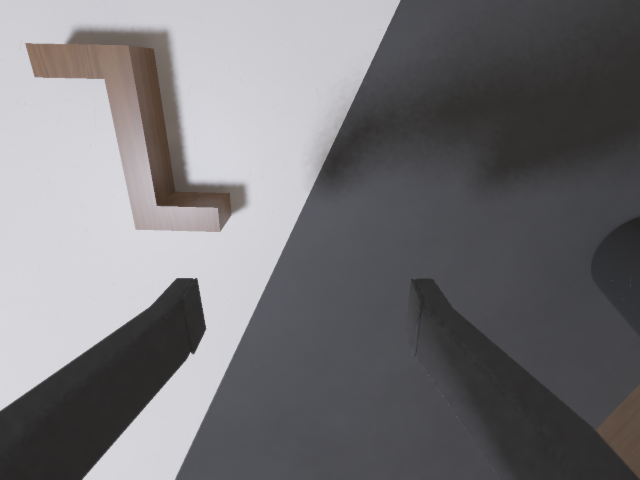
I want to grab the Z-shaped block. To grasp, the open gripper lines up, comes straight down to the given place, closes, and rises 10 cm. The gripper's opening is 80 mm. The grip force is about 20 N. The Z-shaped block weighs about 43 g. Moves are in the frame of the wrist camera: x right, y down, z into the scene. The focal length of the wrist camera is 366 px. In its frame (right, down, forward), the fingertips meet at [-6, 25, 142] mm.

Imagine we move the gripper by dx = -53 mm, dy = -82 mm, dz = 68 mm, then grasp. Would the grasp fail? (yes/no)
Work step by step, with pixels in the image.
Open fingertips: [148, 140] and [287, 139]
Their height above the table: 12 mm
Way in: a finger hits the Z-shaped block at [138, 167].
Answer: yes
